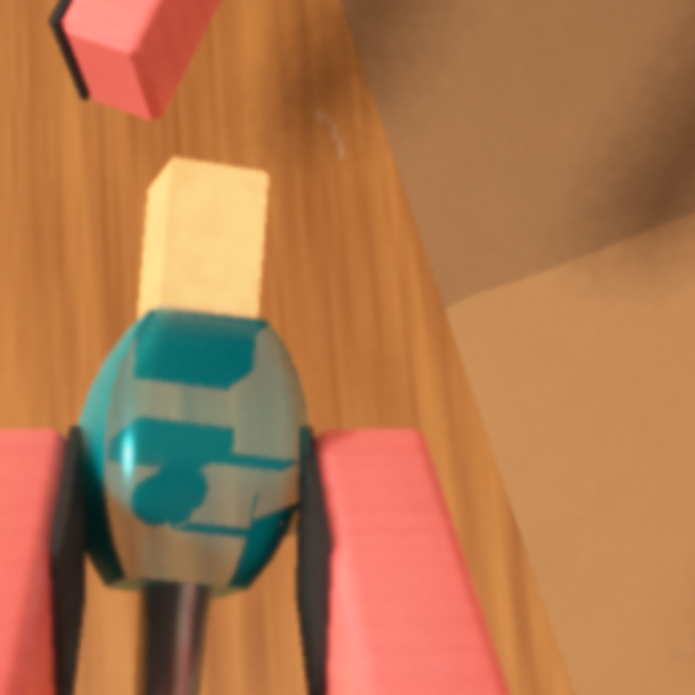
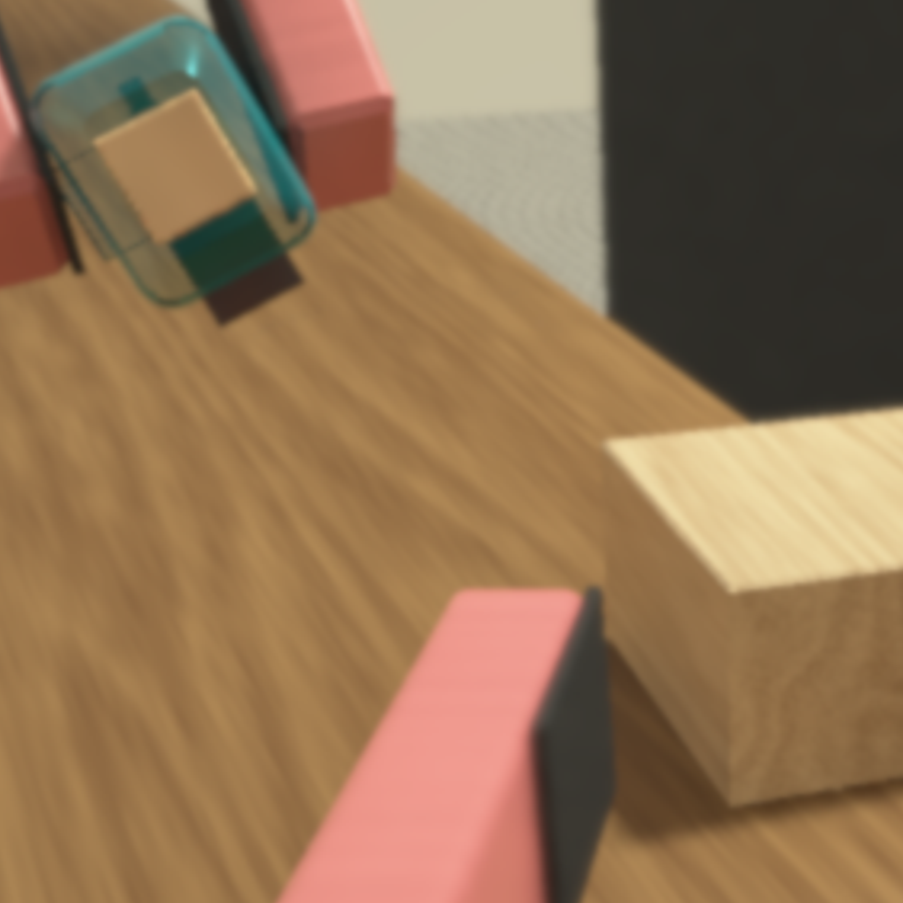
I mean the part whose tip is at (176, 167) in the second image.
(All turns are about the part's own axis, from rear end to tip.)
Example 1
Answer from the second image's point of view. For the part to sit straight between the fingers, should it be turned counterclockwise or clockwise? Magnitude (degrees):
14° clockwise
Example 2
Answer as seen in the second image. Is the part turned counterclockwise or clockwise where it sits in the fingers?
counterclockwise
